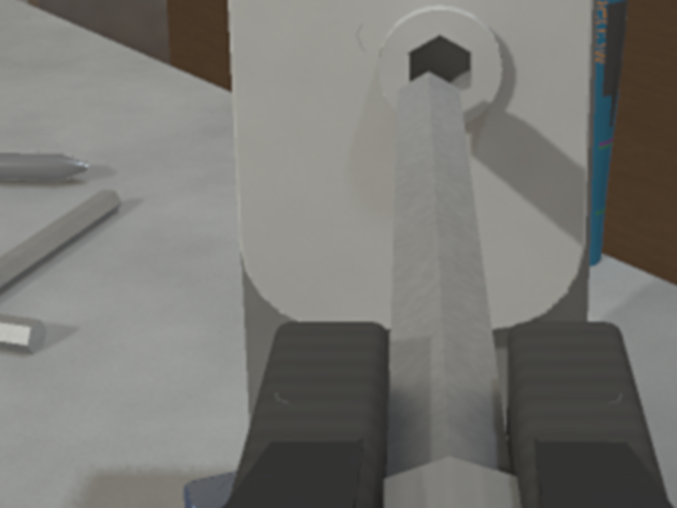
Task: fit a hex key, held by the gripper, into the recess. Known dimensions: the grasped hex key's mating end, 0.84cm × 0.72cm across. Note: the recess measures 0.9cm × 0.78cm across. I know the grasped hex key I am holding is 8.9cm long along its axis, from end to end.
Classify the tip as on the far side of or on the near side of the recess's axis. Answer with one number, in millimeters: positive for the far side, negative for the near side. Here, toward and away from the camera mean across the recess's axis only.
2.1
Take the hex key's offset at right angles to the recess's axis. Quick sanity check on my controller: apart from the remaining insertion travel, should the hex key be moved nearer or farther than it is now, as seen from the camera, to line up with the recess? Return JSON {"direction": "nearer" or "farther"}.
{"direction": "nearer"}
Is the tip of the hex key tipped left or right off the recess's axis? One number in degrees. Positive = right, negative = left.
-2
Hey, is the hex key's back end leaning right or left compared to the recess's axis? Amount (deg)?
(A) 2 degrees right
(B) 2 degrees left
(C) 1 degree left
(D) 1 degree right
A
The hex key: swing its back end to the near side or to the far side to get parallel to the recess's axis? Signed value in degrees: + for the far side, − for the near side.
0
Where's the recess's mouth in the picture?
(440, 69)
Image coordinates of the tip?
(428, 104)
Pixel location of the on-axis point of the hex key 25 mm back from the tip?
(432, 179)
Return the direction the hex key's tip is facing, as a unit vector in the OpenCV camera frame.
[-0.02, -0.26, 0.97]
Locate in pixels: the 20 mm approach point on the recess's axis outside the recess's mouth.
(439, 119)
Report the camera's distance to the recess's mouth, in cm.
15.8 cm
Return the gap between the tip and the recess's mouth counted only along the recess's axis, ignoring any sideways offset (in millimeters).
8.1
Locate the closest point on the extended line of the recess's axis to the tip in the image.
(439, 88)
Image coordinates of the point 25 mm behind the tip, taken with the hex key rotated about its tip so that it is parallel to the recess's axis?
(425, 179)
